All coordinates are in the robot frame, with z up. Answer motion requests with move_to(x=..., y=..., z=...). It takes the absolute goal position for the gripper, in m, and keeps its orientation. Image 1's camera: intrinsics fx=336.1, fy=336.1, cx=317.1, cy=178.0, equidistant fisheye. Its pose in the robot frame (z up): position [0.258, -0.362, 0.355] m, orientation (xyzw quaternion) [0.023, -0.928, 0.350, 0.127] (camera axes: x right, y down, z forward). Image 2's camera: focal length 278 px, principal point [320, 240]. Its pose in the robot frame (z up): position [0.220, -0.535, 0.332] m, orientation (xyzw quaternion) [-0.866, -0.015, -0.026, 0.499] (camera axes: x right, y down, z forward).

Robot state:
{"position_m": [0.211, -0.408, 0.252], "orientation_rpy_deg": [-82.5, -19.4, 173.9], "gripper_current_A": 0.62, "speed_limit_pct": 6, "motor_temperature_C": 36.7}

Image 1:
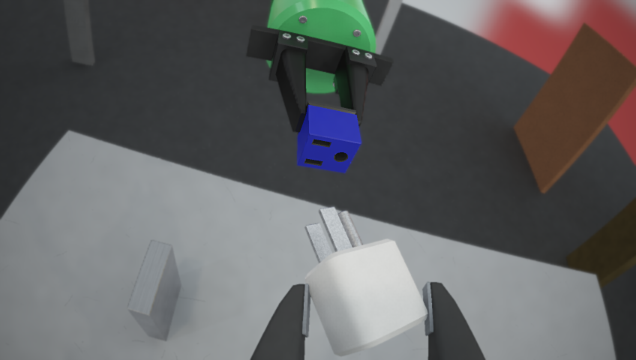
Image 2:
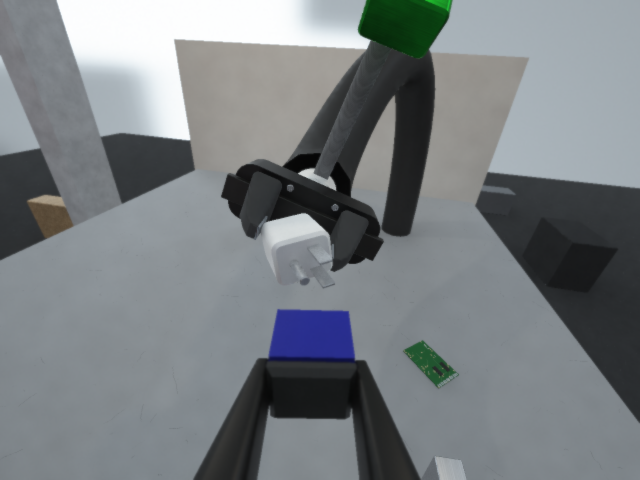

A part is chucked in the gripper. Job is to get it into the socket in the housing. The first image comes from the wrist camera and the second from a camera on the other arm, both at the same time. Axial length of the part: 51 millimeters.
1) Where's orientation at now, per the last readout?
[-82.5, -19.4, 173.9]
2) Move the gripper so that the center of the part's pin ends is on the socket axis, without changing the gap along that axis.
move_to(x=0.210, y=-0.408, z=0.251)
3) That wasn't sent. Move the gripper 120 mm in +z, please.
move_to(x=0.211, y=-0.408, z=0.372)
